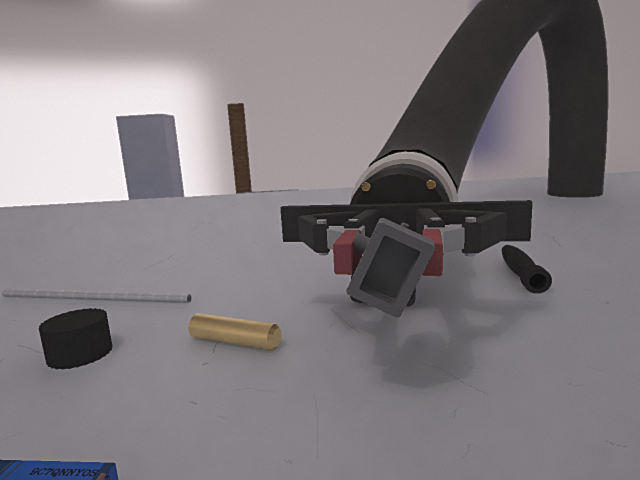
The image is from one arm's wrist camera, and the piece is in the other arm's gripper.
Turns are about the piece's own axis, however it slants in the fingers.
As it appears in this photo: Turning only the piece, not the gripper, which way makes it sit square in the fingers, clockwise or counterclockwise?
Counterclockwise

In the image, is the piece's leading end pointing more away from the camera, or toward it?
Toward
